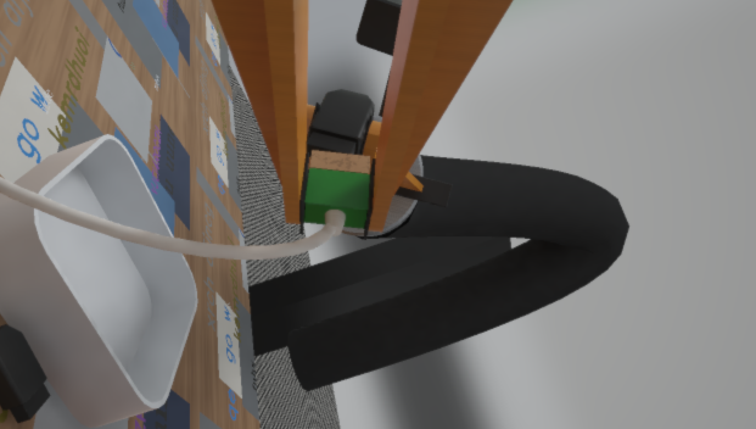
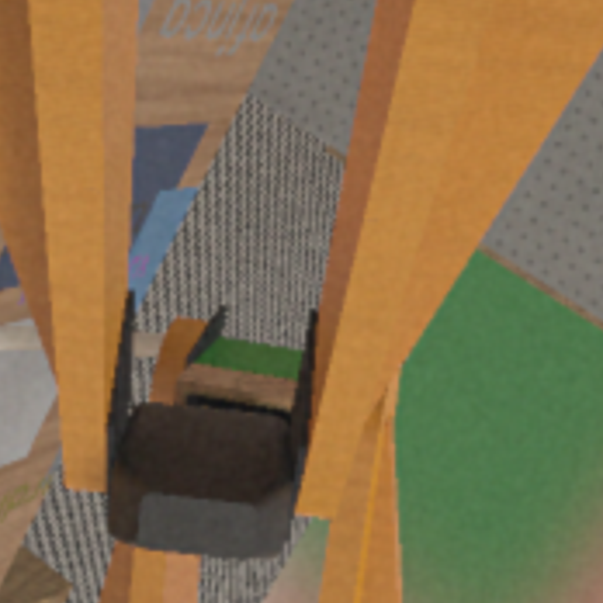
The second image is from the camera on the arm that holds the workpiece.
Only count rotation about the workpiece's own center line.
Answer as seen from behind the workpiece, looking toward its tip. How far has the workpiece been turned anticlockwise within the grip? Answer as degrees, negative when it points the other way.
0

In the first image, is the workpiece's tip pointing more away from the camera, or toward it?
Toward
